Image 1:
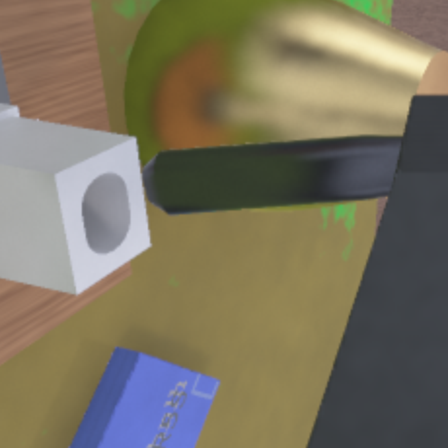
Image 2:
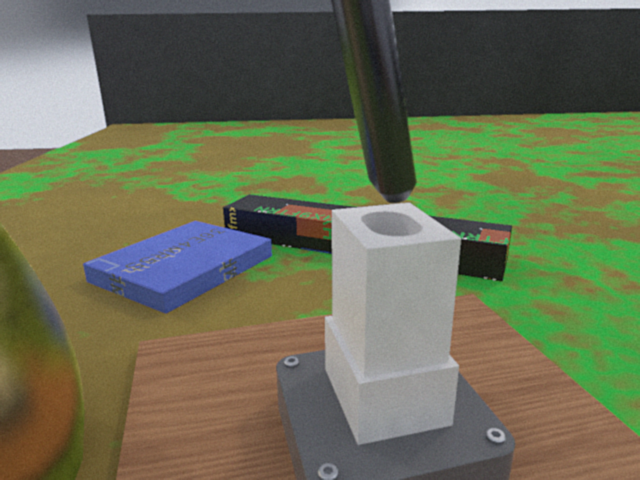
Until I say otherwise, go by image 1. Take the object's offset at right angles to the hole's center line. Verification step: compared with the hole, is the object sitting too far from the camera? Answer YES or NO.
NO

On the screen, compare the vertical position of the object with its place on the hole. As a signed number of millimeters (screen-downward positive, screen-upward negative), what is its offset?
-8.6 mm

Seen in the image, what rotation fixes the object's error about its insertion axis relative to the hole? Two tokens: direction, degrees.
anticlockwise 3

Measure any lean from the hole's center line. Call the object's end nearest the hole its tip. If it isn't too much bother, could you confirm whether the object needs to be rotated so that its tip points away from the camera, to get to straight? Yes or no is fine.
Yes

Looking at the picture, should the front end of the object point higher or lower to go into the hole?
higher

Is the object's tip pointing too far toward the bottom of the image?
Yes

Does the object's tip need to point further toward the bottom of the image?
No
